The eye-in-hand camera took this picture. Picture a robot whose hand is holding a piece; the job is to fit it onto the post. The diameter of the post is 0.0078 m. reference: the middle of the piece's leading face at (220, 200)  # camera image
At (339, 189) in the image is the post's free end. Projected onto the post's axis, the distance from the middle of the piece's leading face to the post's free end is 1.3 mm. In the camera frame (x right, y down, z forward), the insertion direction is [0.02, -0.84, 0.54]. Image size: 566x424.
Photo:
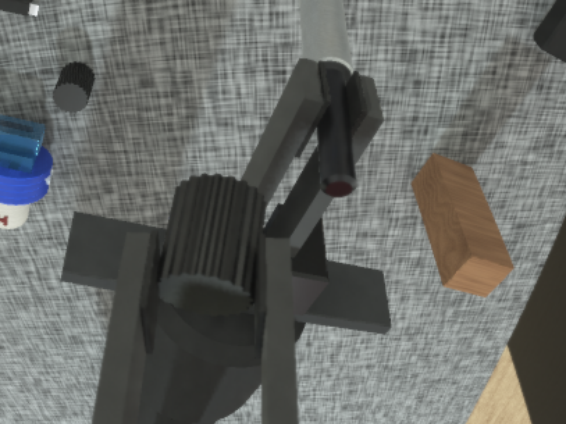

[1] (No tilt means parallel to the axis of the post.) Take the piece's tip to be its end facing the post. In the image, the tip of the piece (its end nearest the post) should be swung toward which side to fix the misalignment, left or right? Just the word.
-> left

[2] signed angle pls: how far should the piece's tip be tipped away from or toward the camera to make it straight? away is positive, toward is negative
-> +2.9°

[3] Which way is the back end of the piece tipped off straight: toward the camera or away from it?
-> The back end is tipped away from the camera.

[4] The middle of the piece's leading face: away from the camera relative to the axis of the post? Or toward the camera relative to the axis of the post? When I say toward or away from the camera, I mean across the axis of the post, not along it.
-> Away

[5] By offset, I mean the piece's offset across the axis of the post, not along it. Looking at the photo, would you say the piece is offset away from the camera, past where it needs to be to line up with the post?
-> Yes

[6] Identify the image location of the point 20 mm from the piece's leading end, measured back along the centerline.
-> (205, 285)

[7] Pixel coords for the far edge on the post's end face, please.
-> (338, 197)

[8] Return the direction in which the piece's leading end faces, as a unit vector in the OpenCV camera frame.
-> [0.12, -0.87, 0.48]

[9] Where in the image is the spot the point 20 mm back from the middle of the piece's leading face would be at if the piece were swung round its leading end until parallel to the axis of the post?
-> (216, 283)

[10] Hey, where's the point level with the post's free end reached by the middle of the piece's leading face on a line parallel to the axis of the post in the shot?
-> (220, 195)

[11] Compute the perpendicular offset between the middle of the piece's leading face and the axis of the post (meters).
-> 0.0252 m
